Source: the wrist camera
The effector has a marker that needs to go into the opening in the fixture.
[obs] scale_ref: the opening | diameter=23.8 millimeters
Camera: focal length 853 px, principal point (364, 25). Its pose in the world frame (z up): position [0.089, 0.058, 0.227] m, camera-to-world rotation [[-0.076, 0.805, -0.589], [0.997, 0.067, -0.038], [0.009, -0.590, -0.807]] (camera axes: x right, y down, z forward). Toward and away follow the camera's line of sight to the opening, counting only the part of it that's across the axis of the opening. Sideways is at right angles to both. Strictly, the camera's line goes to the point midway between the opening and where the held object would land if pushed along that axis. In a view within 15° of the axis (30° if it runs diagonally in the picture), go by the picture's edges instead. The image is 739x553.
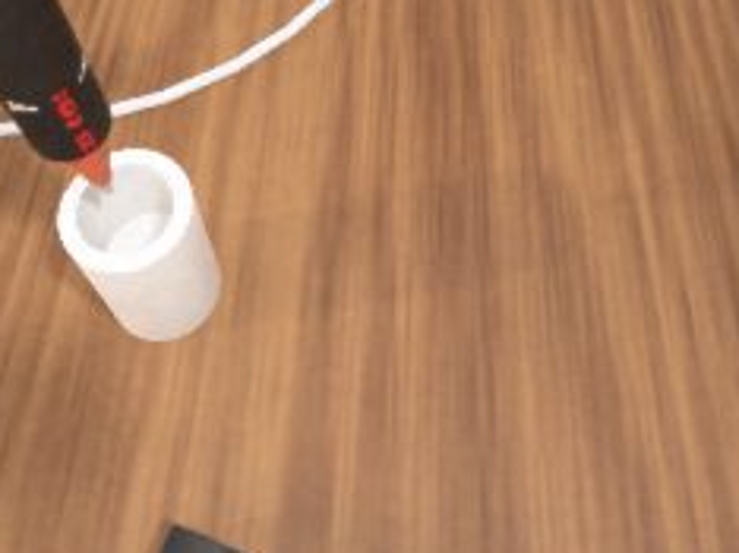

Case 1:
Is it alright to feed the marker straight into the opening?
Yes. It's lined up and straight, so push it straight in.
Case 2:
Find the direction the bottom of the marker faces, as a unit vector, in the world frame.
[-0.03, 0.00, -1.00]
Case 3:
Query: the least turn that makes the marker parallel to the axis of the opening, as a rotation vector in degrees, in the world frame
[0, -2, 0]
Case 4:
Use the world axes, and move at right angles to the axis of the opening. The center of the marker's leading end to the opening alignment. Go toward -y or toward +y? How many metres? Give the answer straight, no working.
+y, 0.002 m
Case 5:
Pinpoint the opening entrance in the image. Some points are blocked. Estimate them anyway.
(125, 207)
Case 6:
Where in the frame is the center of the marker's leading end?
(109, 191)
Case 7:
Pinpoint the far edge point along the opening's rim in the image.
(105, 169)
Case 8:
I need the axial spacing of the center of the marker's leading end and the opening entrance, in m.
0.008 m
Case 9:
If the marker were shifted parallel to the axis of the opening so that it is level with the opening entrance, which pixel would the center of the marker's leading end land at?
(117, 206)
